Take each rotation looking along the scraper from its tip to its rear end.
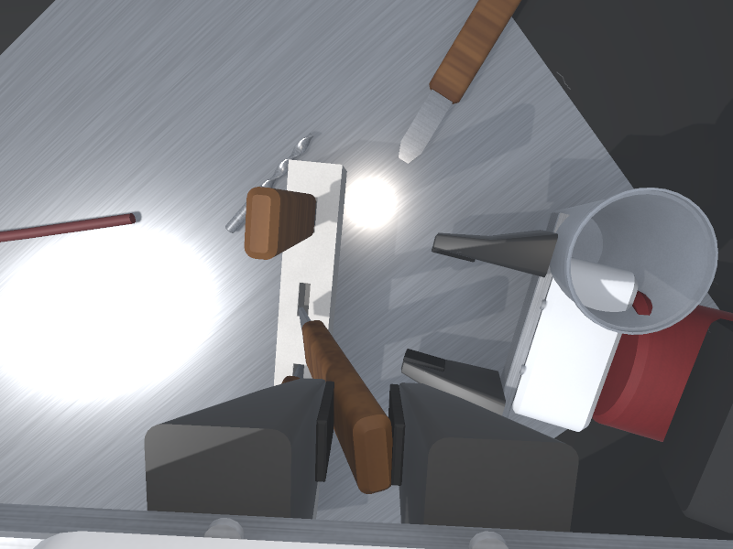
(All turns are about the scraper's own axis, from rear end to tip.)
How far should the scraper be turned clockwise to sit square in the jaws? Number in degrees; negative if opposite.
-7
